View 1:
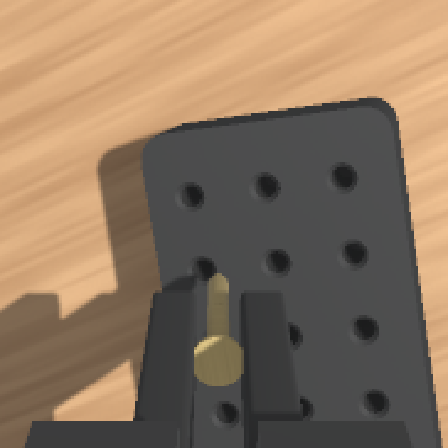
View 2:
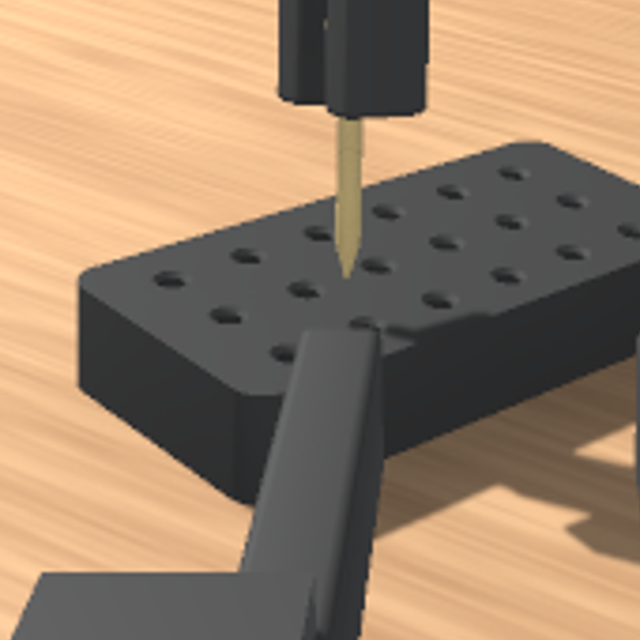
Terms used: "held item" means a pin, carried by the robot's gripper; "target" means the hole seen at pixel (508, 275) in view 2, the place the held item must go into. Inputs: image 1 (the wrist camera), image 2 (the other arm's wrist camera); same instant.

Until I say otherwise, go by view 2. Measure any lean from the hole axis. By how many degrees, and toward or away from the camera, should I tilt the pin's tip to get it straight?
13.0 degrees, away from the camera.
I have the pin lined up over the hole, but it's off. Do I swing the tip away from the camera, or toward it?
Away from the camera.
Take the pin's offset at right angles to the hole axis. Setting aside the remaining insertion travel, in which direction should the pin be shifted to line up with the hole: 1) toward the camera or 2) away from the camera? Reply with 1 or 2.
2
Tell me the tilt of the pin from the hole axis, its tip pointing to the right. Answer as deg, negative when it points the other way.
2.1
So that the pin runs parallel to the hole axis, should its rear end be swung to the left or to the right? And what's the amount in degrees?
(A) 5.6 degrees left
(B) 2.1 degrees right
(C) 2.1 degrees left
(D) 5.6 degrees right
B
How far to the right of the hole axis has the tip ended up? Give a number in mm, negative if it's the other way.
-25.5
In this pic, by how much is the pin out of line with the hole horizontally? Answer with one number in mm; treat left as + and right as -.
+25.5 mm
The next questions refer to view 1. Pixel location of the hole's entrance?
[225, 415]
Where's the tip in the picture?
[218, 274]
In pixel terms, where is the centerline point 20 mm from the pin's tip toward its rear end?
[218, 314]
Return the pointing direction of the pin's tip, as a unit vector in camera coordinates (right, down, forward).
[0.00, -0.26, 0.97]
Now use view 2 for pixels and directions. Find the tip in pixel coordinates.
[346, 278]
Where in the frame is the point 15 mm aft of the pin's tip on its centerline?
[349, 182]
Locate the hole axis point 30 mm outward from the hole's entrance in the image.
[522, 104]
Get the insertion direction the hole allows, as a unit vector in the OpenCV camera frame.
[-0.07, 0.93, 0.36]
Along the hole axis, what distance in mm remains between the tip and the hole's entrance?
6.2 mm
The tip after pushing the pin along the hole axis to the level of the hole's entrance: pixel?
[345, 315]
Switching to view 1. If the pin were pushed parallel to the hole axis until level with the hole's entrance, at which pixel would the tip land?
[224, 266]
